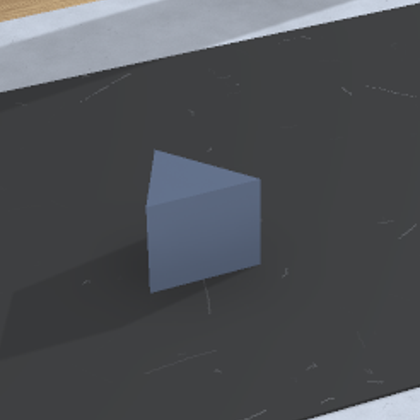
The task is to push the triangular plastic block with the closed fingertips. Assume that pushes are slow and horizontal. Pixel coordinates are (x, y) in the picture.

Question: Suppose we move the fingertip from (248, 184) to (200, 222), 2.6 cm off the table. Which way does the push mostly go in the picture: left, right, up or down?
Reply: left

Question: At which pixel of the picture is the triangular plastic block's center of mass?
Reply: (188, 221)

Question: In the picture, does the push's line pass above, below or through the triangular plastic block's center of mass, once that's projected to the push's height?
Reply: Below it

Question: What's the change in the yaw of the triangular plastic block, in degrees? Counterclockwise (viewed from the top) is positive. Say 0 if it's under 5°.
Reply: -56
